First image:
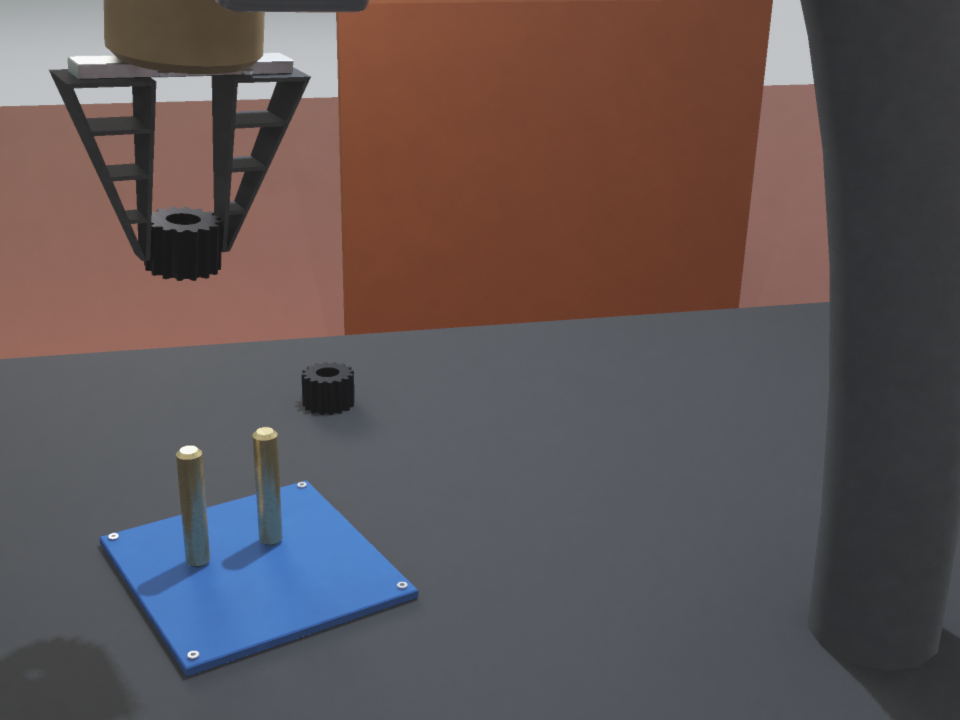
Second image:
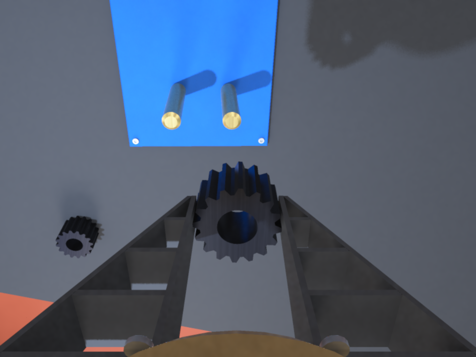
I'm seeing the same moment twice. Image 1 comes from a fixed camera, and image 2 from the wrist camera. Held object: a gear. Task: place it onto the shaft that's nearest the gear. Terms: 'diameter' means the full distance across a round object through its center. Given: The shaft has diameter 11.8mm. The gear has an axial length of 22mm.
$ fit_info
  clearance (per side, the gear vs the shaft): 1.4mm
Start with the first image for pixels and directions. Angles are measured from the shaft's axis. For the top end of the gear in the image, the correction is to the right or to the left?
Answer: left

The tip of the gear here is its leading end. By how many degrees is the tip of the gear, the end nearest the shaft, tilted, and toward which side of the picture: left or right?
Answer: 5° to the left

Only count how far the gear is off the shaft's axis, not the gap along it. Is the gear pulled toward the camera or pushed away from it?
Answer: pulled

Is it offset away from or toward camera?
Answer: Toward

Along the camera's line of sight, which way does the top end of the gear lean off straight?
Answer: Toward the camera

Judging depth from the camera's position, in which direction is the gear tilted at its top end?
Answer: Toward the camera's position

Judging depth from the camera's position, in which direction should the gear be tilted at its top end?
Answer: Away from the camera's position

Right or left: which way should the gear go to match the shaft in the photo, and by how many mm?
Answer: Left, 4.0 mm

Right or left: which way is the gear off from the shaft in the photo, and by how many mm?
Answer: Right, 4.0 mm

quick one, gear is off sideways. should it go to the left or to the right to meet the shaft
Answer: to the left
